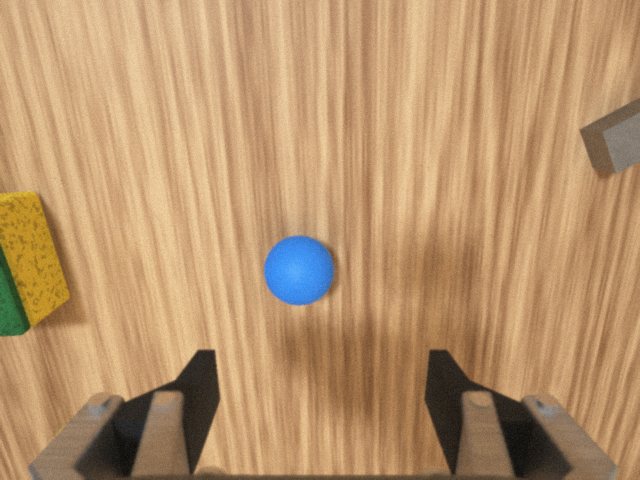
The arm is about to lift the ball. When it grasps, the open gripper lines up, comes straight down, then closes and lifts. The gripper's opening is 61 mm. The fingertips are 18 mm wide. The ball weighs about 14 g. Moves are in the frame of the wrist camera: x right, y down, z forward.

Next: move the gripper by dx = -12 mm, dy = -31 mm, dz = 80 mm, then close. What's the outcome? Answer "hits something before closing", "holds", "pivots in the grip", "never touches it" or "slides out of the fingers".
holds
